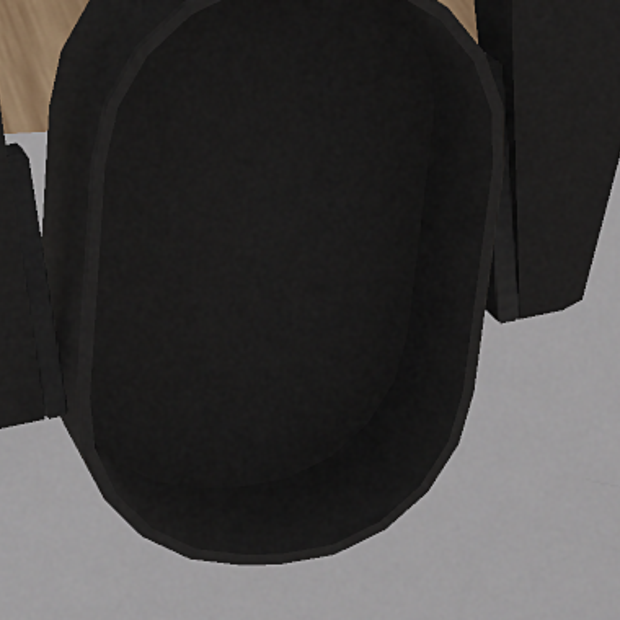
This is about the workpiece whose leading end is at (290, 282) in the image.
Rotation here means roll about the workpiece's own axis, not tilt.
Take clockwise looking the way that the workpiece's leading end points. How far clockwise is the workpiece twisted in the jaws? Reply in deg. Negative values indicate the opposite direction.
-12

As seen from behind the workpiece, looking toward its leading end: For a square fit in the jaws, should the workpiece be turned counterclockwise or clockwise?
Clockwise

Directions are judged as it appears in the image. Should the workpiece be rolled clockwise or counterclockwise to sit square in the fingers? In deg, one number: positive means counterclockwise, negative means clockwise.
12

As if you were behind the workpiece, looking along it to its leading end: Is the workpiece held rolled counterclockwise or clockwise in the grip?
Counterclockwise
